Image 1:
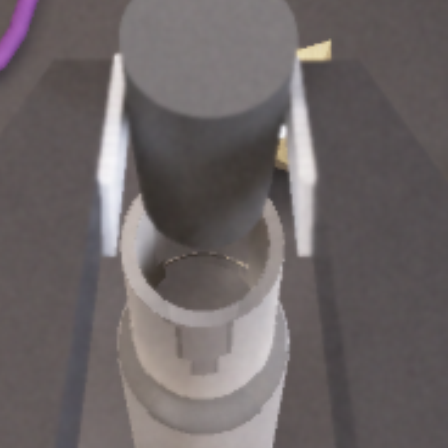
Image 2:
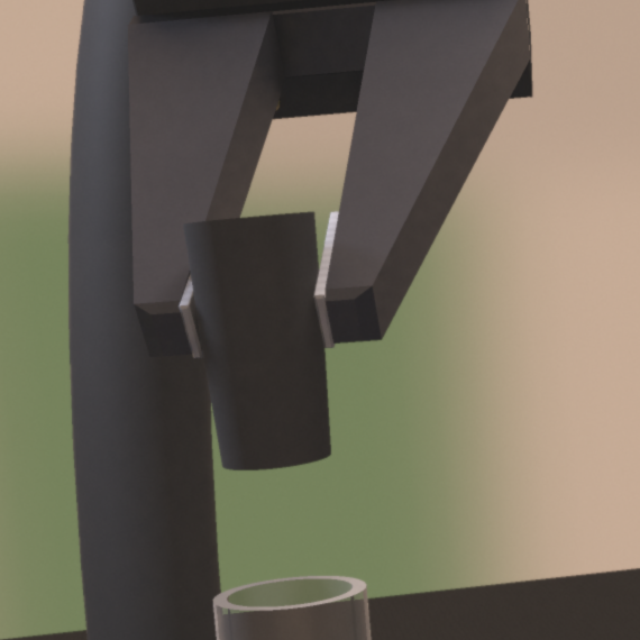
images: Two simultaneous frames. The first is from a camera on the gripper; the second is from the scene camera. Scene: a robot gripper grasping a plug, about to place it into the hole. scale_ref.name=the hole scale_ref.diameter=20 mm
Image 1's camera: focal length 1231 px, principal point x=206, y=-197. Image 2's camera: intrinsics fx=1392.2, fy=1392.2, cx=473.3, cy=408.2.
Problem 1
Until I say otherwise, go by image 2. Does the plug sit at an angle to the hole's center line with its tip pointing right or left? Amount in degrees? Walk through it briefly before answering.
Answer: Tip at x=277, y=459
30 mm back along its center line: x=255, y=269
If it were straight, that would be at x=260, y=269
The difference has a component of 5.1 px left
At about 6.5 px/mm, that's 5.1 / 6.5 = 0.8 mm
Its top leans asin(0.8 / 30) = 2° that way, so its tip points right
Final answer: 2 degrees right
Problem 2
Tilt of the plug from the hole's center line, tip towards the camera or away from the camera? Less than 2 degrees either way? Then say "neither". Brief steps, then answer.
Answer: If it were straight, the plug would be seen about 84° from end-on
It's seen about 81° from end-on
Its top leans 84 - 81 = 3° towards the camera, so its tip points away from the camera
Final answer: Away
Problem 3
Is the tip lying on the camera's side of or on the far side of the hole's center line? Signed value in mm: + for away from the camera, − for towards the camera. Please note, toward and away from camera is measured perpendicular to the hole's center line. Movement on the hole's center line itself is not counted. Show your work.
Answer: Image 2: tip at x=277, y=459, hole at x=290, y=592
Image 1: tip at x=204, y=186, hole at x=202, y=242
Let g be the gap along the axis, d the offset away from image 2's camera, and s the offset to the right in image 2
s ≈ -0.2 mm
In image 2 it looks 20.9 mm out along the axis: 0.98 g + 0.2 d = 20.9
In image 1 it looks 7.1 mm out along the axis: 0.34 g - 0.92 d - 0.2 s = 7.1
Solving: g = 21.3 mm, d = 0.2 mm
Final answer: +0.2
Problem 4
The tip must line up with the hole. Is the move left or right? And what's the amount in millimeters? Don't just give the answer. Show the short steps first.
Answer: Tip at x=277, y=459, hole at x=290, y=592
Gap along the axis ≈ 21.3 mm
Pushed straight in, it lands at x=288, y=592
Its miss has a component of 1.3 px left
Scale that way ≈ 6.35 px/mm
Offset = 1.3 / 6.35 = 0.2 mm
Final answer: 0.2 mm right
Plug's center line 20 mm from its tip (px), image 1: x=206, y=114
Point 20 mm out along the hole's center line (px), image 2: x=279, y=467
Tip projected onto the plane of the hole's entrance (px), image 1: x=204, y=243
